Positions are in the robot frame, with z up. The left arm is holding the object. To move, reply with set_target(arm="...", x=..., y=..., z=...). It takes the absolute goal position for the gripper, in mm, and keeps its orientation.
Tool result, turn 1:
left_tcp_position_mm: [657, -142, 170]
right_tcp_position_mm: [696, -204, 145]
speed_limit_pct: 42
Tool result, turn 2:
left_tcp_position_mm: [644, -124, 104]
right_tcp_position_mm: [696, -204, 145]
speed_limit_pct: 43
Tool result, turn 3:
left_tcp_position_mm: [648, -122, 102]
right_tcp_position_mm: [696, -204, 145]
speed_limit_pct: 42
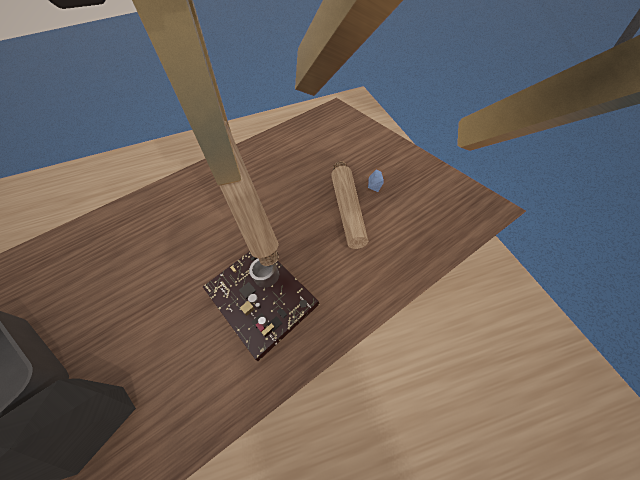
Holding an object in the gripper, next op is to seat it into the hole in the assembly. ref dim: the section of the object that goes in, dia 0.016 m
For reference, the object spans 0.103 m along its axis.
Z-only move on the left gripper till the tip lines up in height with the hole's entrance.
set_target(arm="left", x=648, y=-122, z=95)
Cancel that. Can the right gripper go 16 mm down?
set_target(arm="right", x=696, y=-204, z=129)
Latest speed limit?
42%
